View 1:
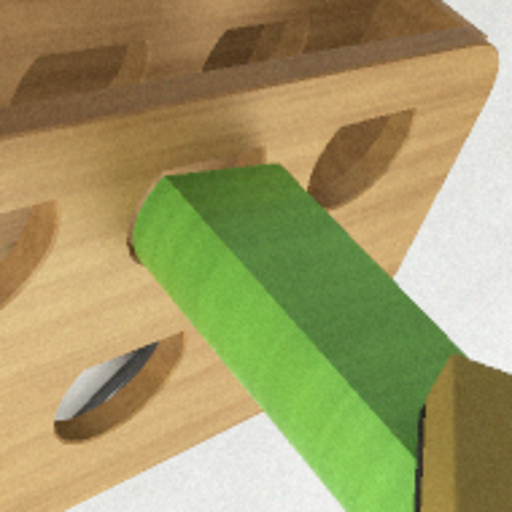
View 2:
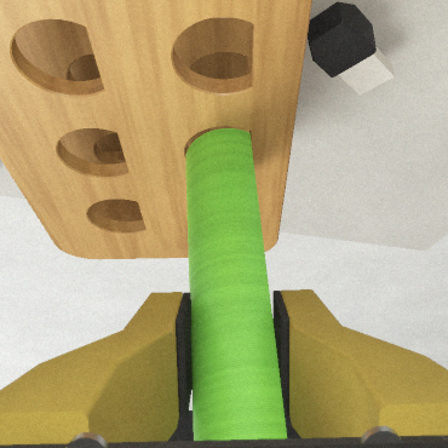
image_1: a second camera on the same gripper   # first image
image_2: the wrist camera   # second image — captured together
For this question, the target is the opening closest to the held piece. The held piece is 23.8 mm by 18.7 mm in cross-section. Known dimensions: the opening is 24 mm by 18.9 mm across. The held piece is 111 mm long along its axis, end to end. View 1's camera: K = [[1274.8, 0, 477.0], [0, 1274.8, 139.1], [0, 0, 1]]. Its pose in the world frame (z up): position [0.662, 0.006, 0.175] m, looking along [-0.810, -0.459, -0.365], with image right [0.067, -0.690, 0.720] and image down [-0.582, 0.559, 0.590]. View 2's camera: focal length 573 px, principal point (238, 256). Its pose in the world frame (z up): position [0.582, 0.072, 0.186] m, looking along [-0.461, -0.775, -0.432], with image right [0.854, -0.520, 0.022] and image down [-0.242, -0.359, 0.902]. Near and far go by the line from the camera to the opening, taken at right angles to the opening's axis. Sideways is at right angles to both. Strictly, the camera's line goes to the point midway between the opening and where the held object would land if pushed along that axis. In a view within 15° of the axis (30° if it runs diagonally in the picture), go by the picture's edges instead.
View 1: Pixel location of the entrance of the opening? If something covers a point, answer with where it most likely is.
(199, 198)

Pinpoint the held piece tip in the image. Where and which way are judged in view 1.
(209, 207)

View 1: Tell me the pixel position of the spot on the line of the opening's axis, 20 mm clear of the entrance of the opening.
(294, 288)

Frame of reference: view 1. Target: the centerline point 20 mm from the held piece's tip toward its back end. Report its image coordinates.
(290, 297)

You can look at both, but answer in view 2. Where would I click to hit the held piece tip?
(226, 159)

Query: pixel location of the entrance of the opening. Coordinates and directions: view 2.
(226, 153)

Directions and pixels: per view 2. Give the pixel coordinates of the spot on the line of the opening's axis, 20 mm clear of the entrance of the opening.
(227, 212)

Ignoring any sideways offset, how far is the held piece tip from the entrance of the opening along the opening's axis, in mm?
2 mm

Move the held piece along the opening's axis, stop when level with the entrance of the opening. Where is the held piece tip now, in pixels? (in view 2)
(226, 152)

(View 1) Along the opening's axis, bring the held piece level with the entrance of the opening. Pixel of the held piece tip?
(199, 198)

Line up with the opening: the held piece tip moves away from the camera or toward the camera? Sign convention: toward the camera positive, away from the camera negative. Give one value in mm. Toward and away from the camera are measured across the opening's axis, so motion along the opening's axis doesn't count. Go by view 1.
0

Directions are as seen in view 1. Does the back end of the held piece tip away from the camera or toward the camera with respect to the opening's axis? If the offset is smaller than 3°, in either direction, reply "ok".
toward

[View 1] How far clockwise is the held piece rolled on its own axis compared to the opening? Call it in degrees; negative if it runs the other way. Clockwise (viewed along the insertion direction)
0
